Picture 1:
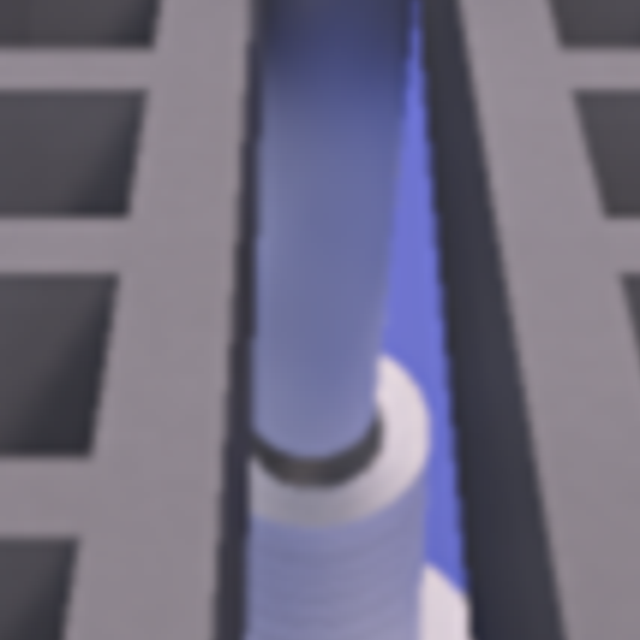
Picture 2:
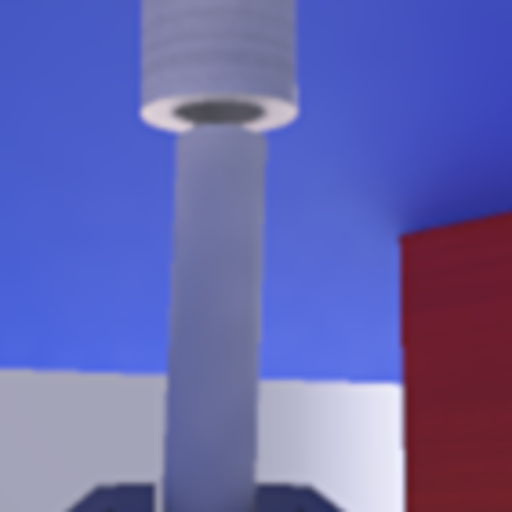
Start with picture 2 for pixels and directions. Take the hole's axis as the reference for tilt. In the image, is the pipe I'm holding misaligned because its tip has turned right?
Yes

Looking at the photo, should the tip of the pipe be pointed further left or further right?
It should be pointed further left.

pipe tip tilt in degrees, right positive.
2

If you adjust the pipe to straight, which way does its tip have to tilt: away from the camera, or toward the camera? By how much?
Toward the camera, 5 degrees
